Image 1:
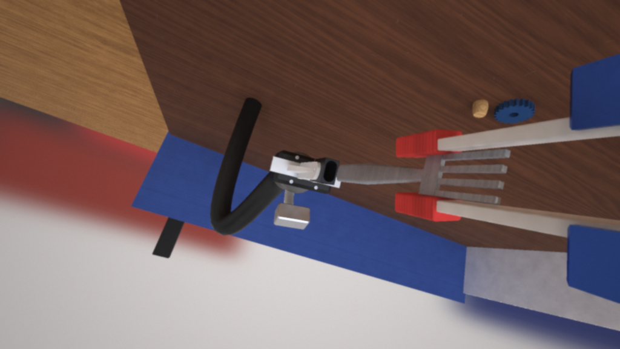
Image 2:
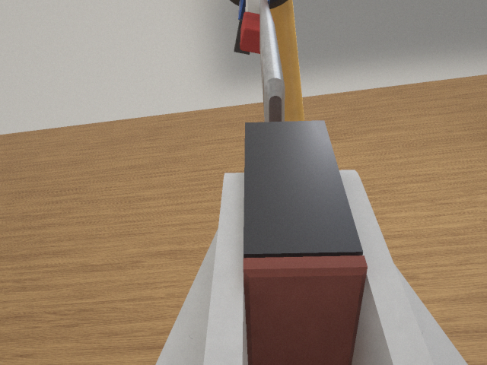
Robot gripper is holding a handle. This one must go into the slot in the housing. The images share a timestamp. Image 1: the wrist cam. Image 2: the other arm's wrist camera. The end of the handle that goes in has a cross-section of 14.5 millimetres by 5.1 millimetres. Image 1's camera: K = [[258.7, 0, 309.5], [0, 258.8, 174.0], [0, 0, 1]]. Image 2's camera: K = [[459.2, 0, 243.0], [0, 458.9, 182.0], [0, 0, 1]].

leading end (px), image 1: (338, 173)
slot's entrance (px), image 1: (330, 171)
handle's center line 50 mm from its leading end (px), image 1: (365, 173)
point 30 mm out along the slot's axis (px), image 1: (342, 171)
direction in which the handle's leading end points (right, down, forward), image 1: [-0.26, -0.01, 0.97]
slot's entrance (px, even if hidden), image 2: (283, 173)
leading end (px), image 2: (275, 112)
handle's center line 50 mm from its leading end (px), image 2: (267, 45)
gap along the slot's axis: 24.7 mm
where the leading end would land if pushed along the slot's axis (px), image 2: (281, 166)
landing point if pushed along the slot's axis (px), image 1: (329, 173)
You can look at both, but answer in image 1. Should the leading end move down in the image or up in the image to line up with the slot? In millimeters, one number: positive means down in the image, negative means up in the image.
-1.6
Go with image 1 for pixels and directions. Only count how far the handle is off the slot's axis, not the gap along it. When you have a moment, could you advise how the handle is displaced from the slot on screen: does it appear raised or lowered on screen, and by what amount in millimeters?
Lowered, 1.6 mm
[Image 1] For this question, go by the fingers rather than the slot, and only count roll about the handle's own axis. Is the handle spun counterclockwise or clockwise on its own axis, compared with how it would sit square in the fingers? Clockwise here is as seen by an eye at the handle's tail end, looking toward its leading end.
clockwise
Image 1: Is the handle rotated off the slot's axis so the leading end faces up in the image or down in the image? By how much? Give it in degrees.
0 degrees
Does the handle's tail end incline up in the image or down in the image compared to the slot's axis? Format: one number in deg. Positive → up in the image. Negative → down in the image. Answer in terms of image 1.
0
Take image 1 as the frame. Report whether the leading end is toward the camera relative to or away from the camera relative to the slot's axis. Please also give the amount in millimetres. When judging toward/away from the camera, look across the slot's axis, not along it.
toward, 0.9 mm
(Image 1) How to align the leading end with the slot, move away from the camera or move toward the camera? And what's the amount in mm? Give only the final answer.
away, 0.9 mm
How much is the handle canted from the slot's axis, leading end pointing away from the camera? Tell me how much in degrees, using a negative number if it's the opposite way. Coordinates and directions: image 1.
0
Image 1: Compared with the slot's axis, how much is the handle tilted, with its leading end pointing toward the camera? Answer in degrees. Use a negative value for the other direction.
0
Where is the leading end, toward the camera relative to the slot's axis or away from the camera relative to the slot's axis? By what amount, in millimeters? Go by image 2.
toward, 1.9 mm
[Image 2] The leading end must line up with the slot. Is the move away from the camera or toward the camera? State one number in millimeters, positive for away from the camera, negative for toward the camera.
1.9
